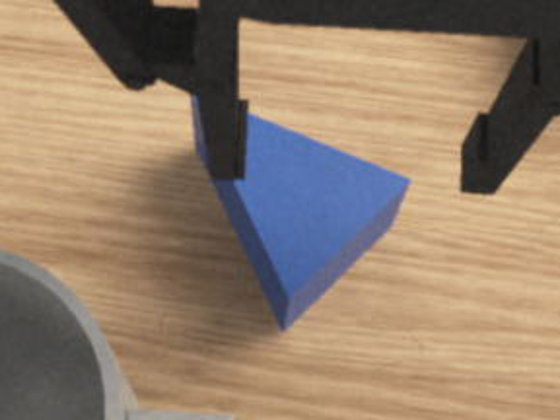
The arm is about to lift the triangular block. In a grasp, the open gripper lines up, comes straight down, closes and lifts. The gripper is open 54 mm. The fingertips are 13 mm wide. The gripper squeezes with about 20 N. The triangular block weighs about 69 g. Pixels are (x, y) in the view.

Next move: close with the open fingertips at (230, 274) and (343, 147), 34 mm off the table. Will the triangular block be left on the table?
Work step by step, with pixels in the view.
Way in: clear.
The fingers overlap it by 9 mm from their tips.
Width at the pads: 40 mm
Once gripped, the pads press on it about 20° from head-on.
Weight: about 69 g
Center of mass: (292, 212), 2 mm horizontally from the middle of where it's gripped
The pads can hold that.
Answer: No.
